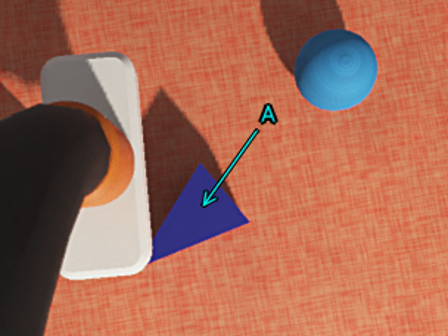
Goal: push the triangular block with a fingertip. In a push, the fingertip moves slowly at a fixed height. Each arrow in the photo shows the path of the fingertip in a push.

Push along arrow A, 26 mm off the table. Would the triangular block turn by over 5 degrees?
No.
